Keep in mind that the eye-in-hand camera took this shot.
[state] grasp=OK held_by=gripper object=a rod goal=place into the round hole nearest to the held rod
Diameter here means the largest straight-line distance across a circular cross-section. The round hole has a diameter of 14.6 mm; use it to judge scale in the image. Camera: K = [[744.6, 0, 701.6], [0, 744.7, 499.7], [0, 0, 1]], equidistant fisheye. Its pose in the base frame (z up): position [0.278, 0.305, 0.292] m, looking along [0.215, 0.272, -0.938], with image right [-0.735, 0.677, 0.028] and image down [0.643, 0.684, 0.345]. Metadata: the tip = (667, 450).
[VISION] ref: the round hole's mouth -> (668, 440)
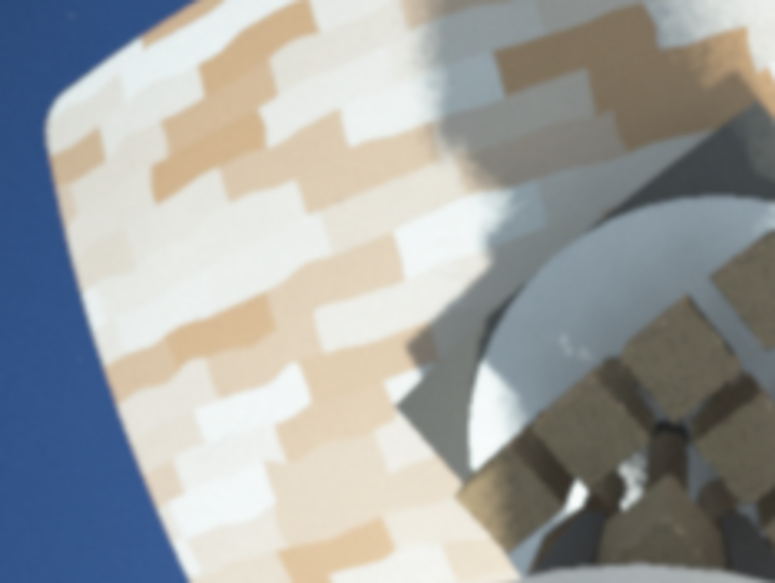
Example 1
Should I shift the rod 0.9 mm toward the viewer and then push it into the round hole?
Yes. It's already straight, so go ahead.
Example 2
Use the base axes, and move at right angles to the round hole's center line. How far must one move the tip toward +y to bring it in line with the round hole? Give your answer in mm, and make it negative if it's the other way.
-0.6
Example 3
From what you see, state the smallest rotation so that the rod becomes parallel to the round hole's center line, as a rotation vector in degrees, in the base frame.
[0, 0, 0]
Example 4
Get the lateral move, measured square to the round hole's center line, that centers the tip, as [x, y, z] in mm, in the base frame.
[-0.6, -0.6, 0.0]
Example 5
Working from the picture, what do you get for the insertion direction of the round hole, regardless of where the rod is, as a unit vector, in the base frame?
[0.00, 0.00, -1.00]
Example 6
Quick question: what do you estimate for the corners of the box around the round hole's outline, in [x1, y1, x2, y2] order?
[645, 418, 690, 461]
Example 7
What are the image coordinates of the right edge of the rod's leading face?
(684, 451)
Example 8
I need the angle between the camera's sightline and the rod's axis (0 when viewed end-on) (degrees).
16
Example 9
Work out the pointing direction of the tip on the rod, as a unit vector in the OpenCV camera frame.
[-0.03, -0.35, 0.94]
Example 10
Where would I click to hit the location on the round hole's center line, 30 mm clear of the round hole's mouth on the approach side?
(666, 468)
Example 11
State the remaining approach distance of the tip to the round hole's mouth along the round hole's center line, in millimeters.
Unclear at this size: roughly 0 to 13 mm. A closer look would help.
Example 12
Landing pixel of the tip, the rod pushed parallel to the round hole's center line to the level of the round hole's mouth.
(668, 442)
